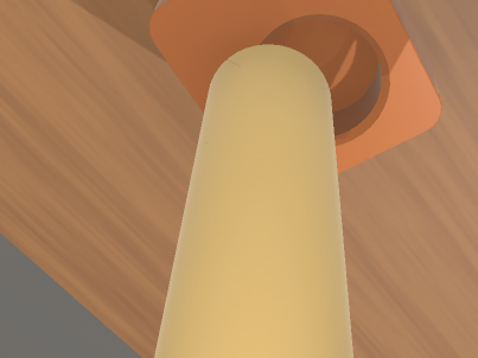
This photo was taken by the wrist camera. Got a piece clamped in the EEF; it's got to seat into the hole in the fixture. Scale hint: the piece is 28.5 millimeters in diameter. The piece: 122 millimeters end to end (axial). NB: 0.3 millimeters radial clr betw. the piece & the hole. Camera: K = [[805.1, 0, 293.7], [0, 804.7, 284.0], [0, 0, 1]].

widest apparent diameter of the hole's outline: 126 px
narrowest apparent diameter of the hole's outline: 118 px

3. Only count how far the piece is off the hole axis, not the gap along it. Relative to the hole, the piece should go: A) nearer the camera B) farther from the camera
A

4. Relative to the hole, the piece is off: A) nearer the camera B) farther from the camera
B
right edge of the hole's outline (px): (381, 90)
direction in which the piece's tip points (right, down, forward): [0.00, -0.61, 0.80]
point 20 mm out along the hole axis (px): (317, 124)
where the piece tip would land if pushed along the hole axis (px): (270, 99)
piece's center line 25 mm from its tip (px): (266, 156)

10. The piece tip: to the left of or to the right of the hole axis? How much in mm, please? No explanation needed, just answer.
10.9 mm left

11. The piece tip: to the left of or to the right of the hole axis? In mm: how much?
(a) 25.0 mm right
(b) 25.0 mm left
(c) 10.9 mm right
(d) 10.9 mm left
d

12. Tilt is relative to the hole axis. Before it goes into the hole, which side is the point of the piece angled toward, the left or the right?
It's angled toward the left.
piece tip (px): (269, 104)
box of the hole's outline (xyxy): [256, 23, 381, 140]
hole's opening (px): (318, 84)
